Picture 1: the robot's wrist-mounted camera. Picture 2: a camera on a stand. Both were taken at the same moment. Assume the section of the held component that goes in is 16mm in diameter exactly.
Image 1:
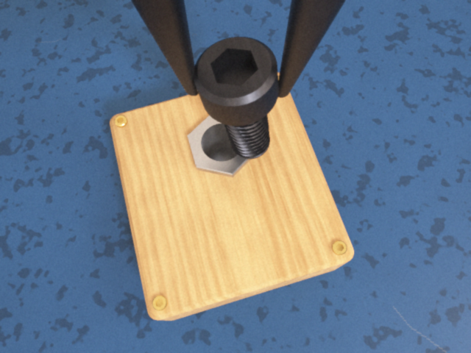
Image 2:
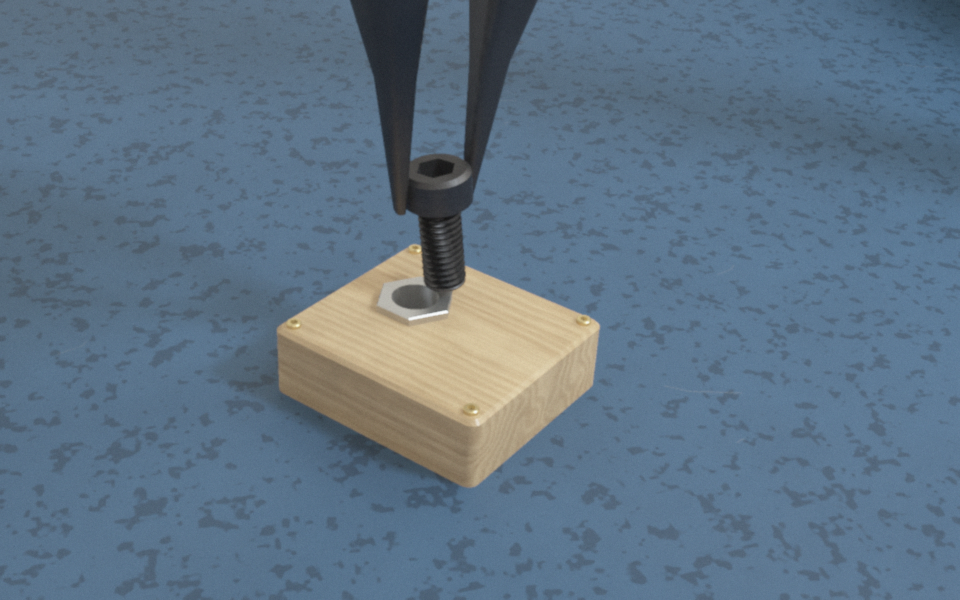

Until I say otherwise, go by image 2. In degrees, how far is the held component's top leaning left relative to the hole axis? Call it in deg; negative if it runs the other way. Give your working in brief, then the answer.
Lower end at [444, 281]
30 mm back along its center line: [439, 210]
If it were straight, that would be at [448, 209]
The difference has a component of 8.7 px left
At about 2.82 px/mm, that's 8.7 / 2.82 = 3.1 mm
Its top leans asin(3.1 / 30) = 6° that way, so its lower end points right
Answer: 6

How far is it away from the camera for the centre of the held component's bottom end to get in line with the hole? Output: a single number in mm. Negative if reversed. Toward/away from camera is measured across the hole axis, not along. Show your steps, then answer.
Image 2: lower end at [444, 281], hole at [415, 296]
Image 1: lower end at [250, 142], hole at [222, 141]
Let g be the gap along the axis, d the offset away from image 2's camera, and s the offset to the right in image 2
s ≈ 10.7 mm
In image 2 it looks 6.1 mm out along the axis: 0.84 g + 0.53 d - 0.01 s = 6.1
In image 1 it looks 11.3 mm across the axis (right is positive): 0.71 d + 0.7 s = 11.3
Solving: g = 4.0 mm, d = 5.4 mm
Answer: -5.4

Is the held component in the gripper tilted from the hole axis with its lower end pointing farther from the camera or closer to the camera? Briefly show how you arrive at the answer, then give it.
If it were straight, the held component would be seen about 58° from end-on
It's seen about 57° from end-on
Its top leans 58 - 57 = 1° closer to the camera, so its lower end points farther from the camera
Answer: farther
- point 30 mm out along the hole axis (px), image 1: [216, 103]
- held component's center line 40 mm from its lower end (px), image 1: [237, 81]
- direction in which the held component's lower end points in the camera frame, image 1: [0.14, 0.38, 0.91]
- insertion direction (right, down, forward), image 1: [0.04, 0.35, 0.94]
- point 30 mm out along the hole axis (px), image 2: [417, 225]
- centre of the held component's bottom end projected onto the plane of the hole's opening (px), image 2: [444, 290]
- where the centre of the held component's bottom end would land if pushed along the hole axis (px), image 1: [250, 146]
